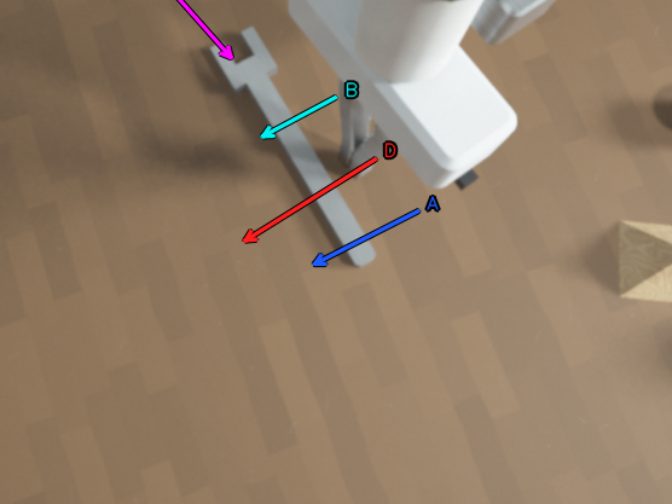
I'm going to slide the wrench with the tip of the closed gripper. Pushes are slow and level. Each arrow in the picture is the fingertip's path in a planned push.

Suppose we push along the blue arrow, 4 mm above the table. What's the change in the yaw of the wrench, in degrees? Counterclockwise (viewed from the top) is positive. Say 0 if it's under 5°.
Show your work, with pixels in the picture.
The push goes from (418, 211) to (314, 264).
In the picture, it goes mostly left.
The center of mass is at (290, 137).
The push's line passes below the center of mass.
Pushing left, below the center of mass, turns it clockwise.
Answer: -21
